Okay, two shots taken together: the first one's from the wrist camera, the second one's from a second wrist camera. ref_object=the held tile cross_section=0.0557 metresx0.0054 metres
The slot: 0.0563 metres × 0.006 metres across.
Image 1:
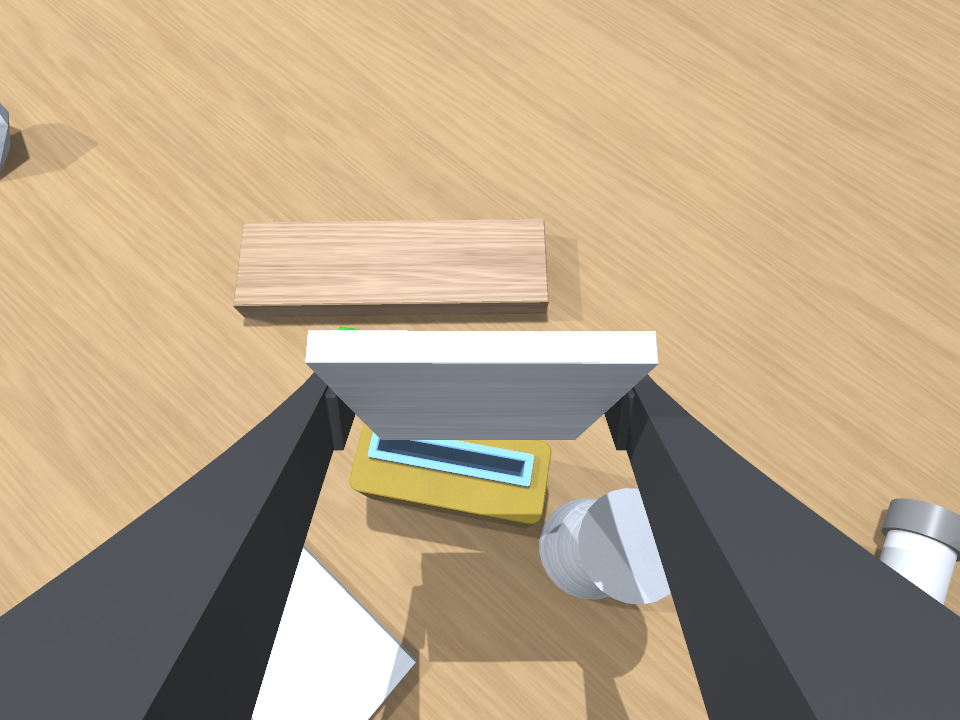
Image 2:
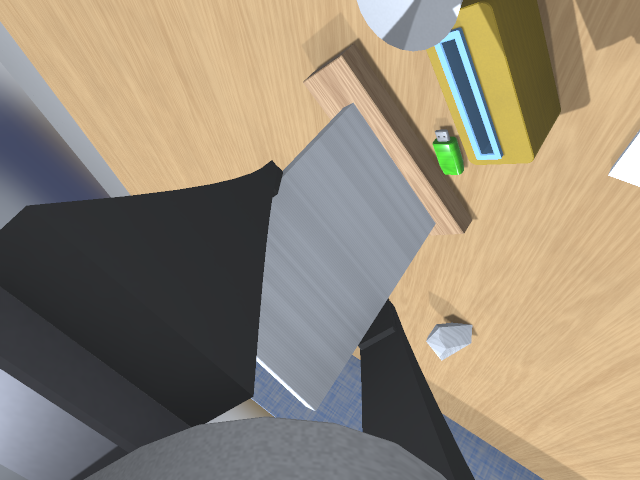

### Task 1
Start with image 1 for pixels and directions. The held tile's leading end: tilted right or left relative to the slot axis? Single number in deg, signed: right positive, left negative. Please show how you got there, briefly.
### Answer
Leading end at [478, 430]
50 mm back along its center line: [480, 391]
If it were straight, that would be at [477, 383]
The difference has a component of 2.8 px right
At about 4.79 px/mm, that's 2.8 / 4.79 = 0.6 mm
Its tail end leans asin(0.6 / 50) = 1° that way, so its leading end points left
So: -1
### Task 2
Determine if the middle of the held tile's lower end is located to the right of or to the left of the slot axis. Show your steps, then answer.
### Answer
Leading end at [478, 430], slot at [450, 455]
Gap along the axis ≈ 57.7 mm
Pushed straight in, it lands at [478, 460]
Its miss has a component of 27.7 px right
Scale that way ≈ 2.63 px/mm
Offset = 27.7 / 2.63 = 10.5 mm
So: right
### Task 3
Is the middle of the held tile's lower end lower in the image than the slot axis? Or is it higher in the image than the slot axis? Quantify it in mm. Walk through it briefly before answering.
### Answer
Leading end at [478, 430], slot at [450, 455]
Gap along the axis ≈ 57.7 mm
Pushed straight in, it lands at [478, 460]
Its miss has a component of 5.2 px toward the bottom of the picture
Scale that way ≈ 2.63 px/mm
Offset = 5.2 / 2.63 = 2.0 mm
So: lower, 2.0 mm
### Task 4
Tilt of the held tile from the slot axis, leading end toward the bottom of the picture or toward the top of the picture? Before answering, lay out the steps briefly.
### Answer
Leading end at [478, 430]
50 mm back along its center line: [480, 391]
If it were straight, that would be at [477, 383]
The difference has a component of 7.6 px toward the bottom of the picture
At about 4.62 px/mm, that's 7.6 / 4.62 = 1.6 mm
Its tail end leans asin(1.6 / 50) = 2° that way, so its leading end points toward the top of the picture
So: up
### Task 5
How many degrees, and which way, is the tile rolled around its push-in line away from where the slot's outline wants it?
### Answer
10° counterclockwise.
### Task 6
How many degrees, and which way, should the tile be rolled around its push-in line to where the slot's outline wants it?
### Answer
10° clockwise.
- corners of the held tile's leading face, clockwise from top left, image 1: [381, 421], [574, 421], [574, 440], [380, 439]
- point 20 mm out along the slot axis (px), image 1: [448, 446]
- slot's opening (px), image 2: [468, 102]
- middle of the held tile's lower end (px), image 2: [392, 168]
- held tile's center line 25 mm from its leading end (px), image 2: [356, 214]
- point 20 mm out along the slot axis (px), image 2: [448, 130]
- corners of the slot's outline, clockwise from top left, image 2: [440, 43], [454, 39], [493, 154], [481, 154]
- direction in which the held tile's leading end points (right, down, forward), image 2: [0.56, -0.70, 0.44]
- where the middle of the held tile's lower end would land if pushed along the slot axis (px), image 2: [461, 80]
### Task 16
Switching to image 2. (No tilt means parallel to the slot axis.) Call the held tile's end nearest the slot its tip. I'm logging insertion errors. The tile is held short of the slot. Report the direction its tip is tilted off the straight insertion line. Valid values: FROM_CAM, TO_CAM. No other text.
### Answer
FROM_CAM
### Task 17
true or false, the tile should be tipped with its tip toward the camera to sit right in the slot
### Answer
true
